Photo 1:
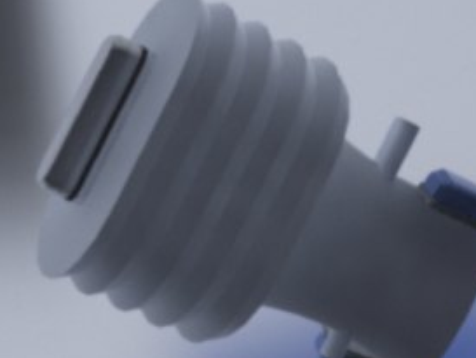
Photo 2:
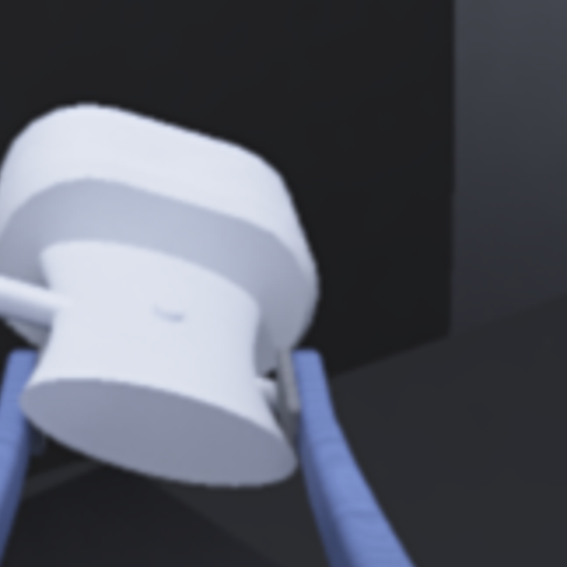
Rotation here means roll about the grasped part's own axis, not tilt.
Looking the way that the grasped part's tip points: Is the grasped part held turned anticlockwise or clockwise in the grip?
Clockwise
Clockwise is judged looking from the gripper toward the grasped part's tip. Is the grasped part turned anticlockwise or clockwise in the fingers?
Clockwise
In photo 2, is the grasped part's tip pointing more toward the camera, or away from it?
Away
